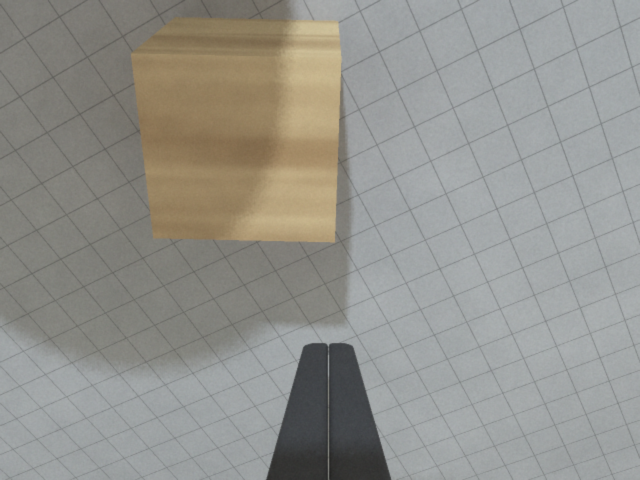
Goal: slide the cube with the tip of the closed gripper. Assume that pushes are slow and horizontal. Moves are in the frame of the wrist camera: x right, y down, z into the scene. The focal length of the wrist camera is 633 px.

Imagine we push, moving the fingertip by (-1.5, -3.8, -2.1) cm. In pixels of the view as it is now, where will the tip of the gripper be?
(256, 179)

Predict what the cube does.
It slides along with almost no turn.
